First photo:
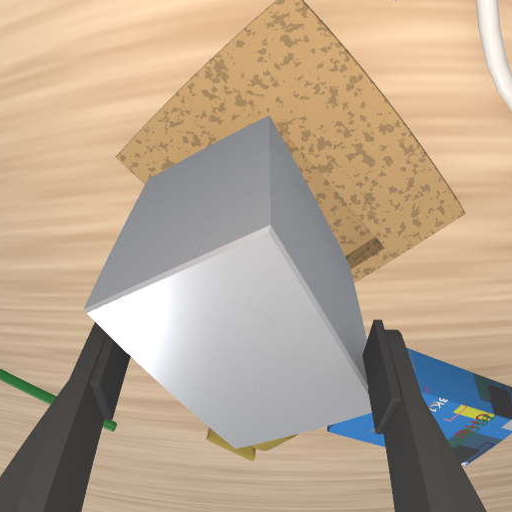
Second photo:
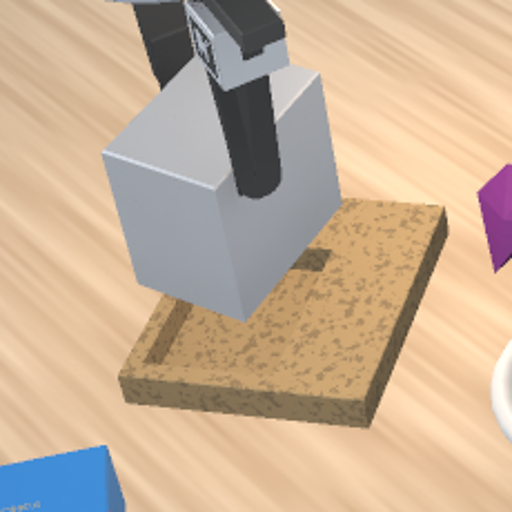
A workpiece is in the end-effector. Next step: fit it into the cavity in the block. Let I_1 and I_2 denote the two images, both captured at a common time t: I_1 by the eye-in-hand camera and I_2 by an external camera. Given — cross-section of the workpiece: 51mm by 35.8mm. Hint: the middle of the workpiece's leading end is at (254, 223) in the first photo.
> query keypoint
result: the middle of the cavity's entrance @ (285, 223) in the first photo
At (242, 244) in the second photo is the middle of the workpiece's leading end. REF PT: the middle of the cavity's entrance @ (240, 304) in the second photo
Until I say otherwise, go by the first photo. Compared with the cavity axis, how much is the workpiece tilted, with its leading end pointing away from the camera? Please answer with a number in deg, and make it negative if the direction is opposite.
-1
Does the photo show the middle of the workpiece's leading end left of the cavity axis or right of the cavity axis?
left
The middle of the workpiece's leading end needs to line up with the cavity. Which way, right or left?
right
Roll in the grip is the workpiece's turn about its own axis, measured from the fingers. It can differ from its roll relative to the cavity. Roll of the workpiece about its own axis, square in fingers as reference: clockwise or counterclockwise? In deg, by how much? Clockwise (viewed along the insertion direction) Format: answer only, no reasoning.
31° counterclockwise
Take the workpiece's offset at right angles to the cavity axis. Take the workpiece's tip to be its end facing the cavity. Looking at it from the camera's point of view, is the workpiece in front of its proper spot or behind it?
front
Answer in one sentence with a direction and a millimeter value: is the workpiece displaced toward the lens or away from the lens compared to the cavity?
It is displaced 6 mm toward the lens.
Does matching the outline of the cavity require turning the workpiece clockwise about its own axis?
no
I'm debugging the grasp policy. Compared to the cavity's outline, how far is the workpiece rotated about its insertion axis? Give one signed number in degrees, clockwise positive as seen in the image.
14°
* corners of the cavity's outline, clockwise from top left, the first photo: (181, 199), (273, 121), (384, 248), (293, 304)
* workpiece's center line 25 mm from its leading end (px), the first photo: (251, 281)
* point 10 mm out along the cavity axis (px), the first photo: (283, 241)
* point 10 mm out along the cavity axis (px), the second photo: (233, 278)
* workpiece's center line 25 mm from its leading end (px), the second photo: (228, 180)
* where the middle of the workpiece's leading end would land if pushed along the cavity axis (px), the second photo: (250, 279)
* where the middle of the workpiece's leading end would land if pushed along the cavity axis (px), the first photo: (259, 201)
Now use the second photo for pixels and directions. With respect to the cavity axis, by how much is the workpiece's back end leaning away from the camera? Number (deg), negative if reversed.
-5
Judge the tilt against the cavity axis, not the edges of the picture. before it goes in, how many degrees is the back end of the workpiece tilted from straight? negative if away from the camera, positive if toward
+5°
